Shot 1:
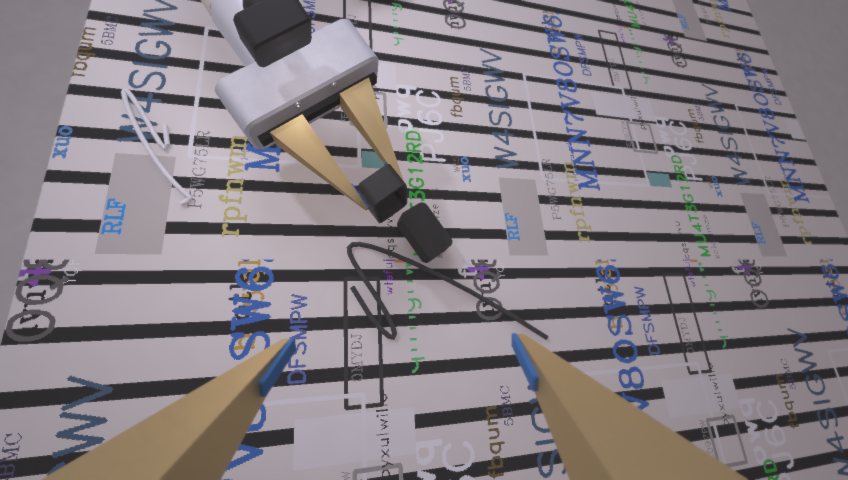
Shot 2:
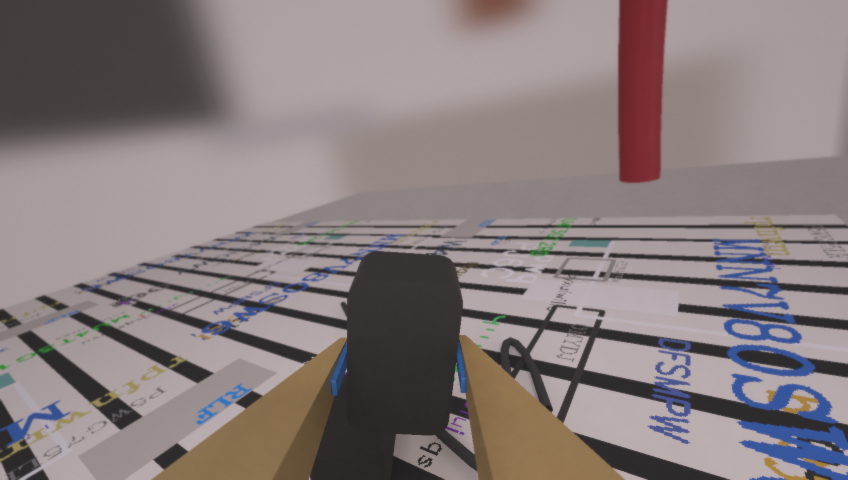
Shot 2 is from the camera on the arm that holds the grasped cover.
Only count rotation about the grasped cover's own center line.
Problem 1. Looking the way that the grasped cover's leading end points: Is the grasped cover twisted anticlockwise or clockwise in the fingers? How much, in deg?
5° clockwise

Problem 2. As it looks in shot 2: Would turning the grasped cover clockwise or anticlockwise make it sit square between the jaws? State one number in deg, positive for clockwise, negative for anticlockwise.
-5

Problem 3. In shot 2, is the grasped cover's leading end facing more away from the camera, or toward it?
Away
